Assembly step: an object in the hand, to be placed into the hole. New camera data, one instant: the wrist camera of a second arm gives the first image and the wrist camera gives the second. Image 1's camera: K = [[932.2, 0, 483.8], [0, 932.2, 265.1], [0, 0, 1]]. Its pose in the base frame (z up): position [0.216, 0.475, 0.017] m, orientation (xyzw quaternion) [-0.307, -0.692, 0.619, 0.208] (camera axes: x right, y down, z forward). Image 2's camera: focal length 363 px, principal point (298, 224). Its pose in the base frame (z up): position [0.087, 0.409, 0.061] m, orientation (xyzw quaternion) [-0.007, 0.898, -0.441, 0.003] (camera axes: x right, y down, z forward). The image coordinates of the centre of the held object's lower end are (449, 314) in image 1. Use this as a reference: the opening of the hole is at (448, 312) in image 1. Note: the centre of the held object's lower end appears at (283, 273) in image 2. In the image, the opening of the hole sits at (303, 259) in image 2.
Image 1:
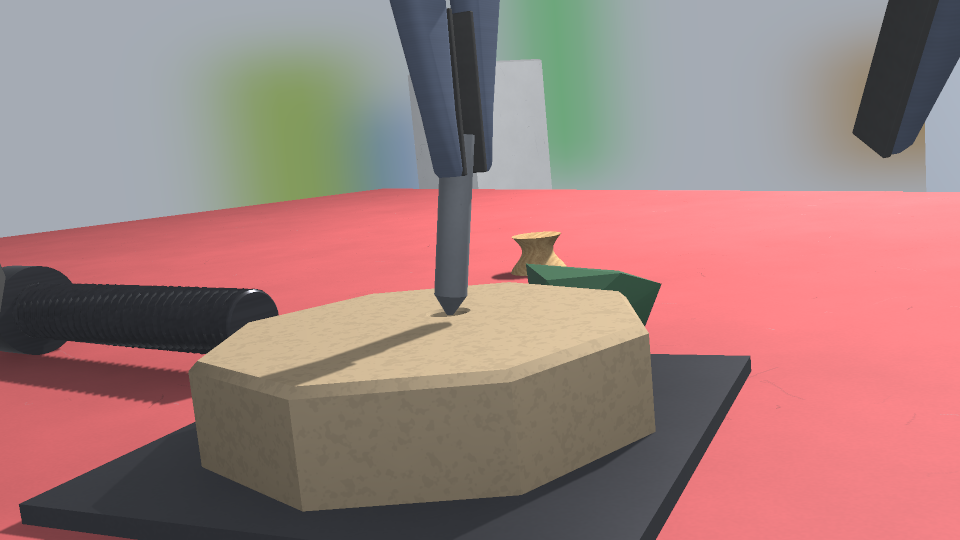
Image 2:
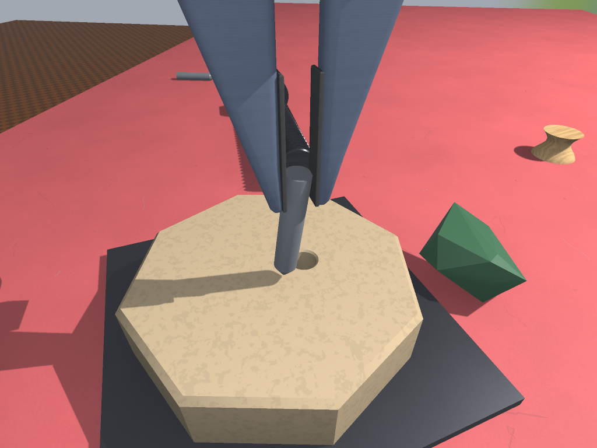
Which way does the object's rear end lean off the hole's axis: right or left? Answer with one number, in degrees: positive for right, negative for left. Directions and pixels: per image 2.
7

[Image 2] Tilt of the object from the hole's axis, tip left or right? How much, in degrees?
7° left

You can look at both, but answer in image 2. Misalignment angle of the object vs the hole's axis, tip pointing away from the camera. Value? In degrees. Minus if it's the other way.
4

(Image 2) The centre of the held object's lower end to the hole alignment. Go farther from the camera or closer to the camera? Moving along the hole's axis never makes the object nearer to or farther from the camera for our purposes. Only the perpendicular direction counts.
Farther

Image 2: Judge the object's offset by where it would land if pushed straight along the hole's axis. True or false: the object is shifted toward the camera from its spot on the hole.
True
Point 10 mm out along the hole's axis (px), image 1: (443, 267)
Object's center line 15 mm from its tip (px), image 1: (453, 243)
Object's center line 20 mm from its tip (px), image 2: (290, 225)
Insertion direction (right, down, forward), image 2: [0.00, 0.79, 0.61]
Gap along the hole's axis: 1.4 mm
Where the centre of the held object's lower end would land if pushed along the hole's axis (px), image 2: (284, 276)
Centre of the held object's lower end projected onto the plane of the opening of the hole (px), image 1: (450, 321)
